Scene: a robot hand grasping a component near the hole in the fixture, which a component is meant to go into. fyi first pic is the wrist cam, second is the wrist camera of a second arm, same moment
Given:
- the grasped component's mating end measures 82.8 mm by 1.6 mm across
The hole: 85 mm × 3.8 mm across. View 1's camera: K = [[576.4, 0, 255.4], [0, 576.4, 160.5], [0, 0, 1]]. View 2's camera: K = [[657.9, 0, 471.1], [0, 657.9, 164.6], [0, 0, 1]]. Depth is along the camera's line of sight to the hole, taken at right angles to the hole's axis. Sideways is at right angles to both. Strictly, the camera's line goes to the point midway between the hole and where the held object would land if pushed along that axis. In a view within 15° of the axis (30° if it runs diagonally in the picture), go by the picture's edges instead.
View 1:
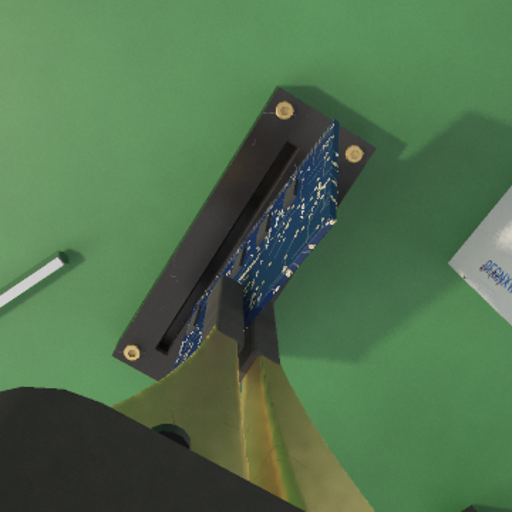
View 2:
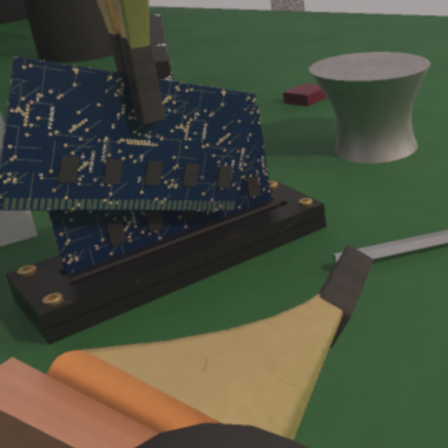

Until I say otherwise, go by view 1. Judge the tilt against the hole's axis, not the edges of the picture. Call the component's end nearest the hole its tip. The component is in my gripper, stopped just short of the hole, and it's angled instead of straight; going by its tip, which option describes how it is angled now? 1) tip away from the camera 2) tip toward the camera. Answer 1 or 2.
2

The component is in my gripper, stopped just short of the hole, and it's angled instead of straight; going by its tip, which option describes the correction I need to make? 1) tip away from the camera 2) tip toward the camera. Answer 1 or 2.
1

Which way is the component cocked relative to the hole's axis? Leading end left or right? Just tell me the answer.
right

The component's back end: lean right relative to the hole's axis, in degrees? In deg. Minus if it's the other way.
-9

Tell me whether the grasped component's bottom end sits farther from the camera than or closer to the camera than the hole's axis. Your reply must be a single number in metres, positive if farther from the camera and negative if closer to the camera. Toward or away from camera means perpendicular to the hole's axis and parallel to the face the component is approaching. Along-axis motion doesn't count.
-0.0148

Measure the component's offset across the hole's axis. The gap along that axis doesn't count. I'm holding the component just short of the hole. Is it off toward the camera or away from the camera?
It's off toward the camera.

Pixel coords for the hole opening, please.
(225, 251)

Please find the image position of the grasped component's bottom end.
(258, 223)

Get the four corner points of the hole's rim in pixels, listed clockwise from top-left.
(288, 142), (298, 148), (166, 353), (157, 348)

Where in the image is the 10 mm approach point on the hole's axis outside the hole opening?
(224, 261)

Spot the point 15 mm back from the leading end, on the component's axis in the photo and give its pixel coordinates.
(251, 253)

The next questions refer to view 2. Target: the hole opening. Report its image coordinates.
(189, 237)

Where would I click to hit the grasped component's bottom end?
(130, 209)

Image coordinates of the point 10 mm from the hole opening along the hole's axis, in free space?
(185, 214)

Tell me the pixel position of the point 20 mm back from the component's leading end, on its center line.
(139, 156)

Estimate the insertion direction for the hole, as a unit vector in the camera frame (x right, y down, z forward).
[0.01, 0.93, 0.38]

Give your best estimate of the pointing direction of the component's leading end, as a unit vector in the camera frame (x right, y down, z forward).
[-0.20, 0.97, 0.10]

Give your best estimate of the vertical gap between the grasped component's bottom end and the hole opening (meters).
0.0184

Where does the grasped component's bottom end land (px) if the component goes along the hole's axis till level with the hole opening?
(141, 254)

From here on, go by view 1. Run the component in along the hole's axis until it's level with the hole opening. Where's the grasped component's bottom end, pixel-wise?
(257, 208)

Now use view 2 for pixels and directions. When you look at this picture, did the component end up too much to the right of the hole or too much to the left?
left

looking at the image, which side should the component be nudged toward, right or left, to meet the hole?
right

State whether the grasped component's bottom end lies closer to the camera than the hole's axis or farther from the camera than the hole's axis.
closer
